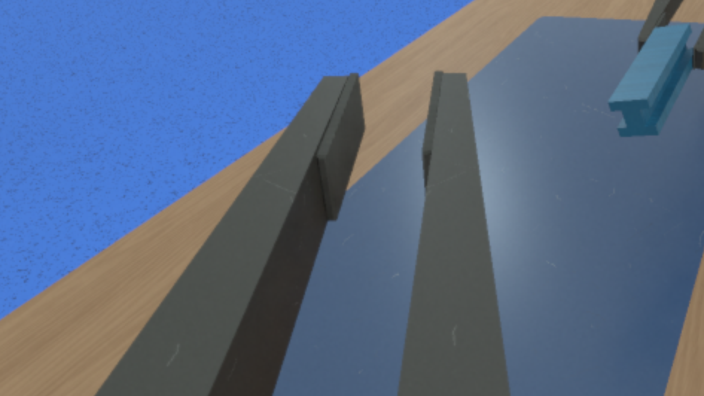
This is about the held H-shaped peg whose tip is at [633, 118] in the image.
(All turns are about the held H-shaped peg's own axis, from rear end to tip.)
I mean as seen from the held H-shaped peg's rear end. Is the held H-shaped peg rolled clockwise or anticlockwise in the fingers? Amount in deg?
clockwise, 18°

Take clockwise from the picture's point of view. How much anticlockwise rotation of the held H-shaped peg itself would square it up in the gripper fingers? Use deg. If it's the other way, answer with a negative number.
-18

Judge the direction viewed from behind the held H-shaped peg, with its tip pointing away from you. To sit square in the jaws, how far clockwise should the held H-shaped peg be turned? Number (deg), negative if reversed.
-18

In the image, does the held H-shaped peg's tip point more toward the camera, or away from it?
toward
